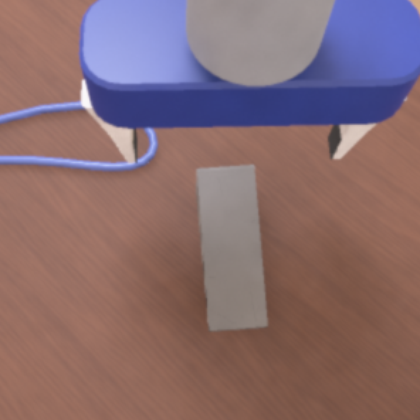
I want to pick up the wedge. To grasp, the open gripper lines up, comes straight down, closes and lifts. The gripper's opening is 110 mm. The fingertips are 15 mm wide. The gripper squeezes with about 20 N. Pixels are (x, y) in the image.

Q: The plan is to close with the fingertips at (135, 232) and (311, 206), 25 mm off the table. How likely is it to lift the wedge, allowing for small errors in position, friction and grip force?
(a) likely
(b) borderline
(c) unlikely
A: b
